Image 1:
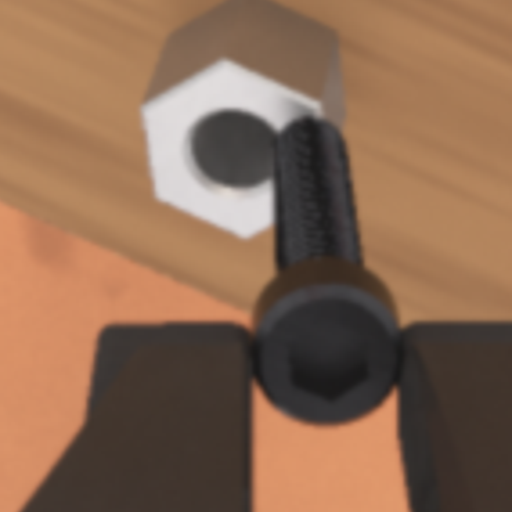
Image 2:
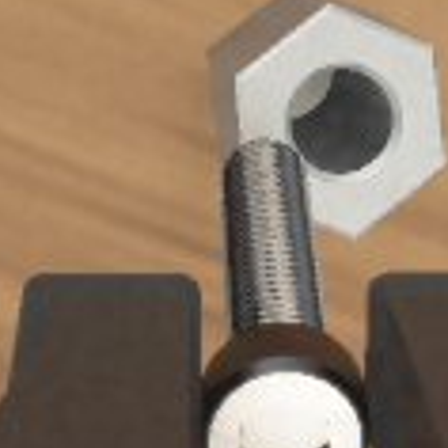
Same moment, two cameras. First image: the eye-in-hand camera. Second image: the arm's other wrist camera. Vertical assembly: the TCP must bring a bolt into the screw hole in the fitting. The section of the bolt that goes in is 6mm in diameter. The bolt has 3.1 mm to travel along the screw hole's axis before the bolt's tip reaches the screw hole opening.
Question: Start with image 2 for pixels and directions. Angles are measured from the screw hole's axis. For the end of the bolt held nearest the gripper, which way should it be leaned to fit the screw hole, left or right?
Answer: right
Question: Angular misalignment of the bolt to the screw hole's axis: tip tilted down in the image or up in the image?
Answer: Up
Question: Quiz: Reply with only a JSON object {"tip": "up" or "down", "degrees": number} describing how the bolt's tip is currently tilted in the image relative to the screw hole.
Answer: {"tip": "up", "degrees": 11}
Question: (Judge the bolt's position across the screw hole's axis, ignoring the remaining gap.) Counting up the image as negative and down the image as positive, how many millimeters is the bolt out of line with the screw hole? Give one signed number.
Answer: +2.9 mm
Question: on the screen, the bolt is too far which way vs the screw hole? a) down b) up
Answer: a
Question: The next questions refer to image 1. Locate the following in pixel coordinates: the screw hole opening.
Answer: [234, 154]
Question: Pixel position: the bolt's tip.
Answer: [309, 150]
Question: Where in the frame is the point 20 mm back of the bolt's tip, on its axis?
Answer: [319, 265]
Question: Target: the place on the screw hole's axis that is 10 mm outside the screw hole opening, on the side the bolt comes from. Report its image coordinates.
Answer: [214, 228]
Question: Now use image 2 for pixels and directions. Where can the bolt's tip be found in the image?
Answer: [263, 178]
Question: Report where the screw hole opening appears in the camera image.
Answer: [343, 123]
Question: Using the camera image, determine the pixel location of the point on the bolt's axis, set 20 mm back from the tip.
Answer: [275, 322]
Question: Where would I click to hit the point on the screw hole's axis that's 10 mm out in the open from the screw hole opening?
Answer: [377, 154]
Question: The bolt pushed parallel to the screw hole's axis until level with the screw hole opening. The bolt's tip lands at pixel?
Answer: [255, 168]
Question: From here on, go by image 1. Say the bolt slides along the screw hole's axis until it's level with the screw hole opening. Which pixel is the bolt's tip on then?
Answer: [313, 129]
